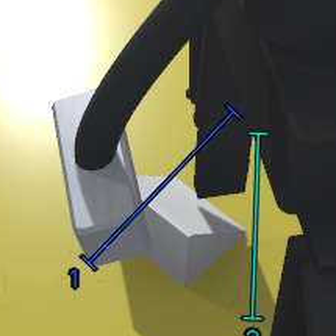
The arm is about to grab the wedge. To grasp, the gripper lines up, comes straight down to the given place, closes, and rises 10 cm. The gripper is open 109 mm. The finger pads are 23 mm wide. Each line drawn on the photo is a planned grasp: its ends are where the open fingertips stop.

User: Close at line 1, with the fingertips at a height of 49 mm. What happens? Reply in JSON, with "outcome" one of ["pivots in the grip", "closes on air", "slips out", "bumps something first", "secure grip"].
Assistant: {"outcome": "closes on air"}
